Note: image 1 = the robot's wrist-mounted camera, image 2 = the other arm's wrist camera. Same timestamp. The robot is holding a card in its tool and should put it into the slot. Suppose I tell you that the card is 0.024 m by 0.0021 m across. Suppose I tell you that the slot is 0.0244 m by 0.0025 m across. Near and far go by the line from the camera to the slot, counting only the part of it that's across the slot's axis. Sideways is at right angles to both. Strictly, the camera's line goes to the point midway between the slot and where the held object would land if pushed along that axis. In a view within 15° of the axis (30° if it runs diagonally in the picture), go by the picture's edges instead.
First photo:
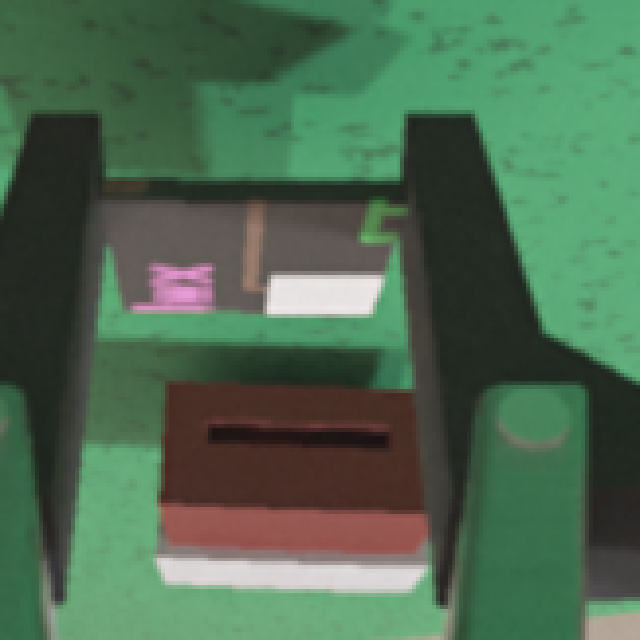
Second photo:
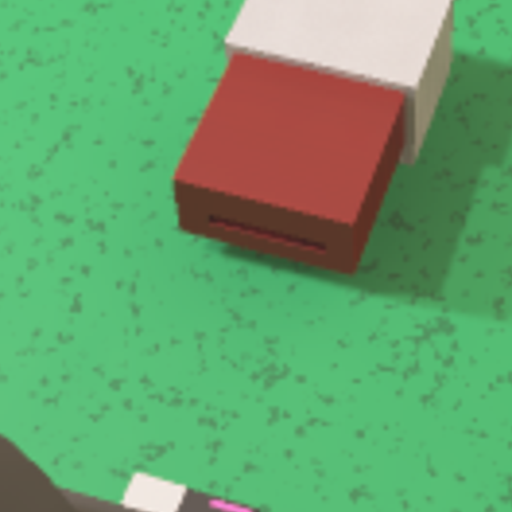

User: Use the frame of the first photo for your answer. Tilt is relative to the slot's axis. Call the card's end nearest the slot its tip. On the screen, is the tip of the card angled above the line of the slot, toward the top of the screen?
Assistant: Yes

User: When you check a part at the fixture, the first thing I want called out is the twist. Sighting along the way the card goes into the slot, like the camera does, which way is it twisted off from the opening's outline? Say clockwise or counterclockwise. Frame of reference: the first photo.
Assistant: counterclockwise

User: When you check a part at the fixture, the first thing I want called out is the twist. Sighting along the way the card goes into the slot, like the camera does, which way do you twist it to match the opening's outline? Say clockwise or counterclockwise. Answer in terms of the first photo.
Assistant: clockwise

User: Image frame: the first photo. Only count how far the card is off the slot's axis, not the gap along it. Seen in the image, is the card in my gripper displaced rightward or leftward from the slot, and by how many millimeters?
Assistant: Leftward, 7.0 mm

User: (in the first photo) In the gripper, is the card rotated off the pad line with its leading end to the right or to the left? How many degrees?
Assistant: Left, 1 degree
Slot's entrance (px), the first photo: (299, 435)
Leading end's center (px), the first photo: (246, 303)
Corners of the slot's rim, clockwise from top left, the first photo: (208, 422), (391, 429), (391, 447), (207, 440)
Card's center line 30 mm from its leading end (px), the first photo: (254, 198)
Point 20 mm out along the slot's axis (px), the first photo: (304, 397)
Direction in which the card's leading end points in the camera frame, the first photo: [0.03, 0.43, 0.90]
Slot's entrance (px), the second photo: (266, 233)
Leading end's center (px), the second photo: (197, 492)
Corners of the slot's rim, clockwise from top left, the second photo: (208, 215), (324, 245), (324, 252), (209, 222)
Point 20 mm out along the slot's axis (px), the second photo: (231, 315)
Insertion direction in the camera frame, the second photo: [0.22, -0.77, 0.59]
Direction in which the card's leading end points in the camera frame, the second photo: [0.24, -0.74, 0.62]
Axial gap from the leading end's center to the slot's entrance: 57.6 mm
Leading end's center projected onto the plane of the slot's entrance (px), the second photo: (299, 240)
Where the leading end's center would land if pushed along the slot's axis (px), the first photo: (247, 437)

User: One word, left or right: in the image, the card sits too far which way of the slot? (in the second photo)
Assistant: right

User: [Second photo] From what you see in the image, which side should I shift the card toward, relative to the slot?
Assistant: The left
